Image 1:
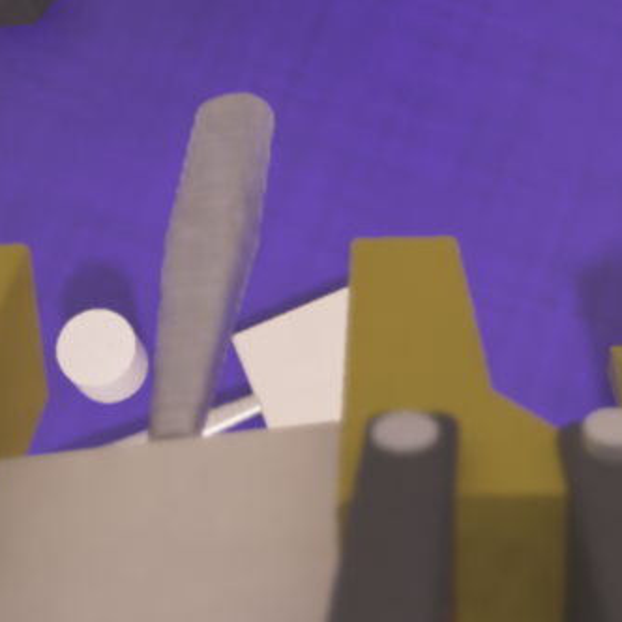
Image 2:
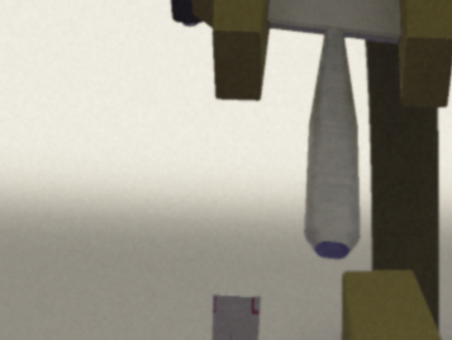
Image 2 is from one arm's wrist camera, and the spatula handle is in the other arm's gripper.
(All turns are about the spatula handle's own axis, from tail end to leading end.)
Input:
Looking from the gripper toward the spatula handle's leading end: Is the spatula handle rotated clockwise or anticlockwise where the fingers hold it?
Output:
anticlockwise

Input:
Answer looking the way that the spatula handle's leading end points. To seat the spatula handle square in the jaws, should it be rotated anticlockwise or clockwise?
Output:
clockwise

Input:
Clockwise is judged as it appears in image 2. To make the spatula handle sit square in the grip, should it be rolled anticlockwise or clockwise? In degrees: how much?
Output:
6° anticlockwise

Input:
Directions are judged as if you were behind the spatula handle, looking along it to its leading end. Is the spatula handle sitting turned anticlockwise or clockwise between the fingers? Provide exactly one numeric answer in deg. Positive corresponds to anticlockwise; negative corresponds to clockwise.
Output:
+6

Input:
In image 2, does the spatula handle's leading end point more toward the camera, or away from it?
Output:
toward
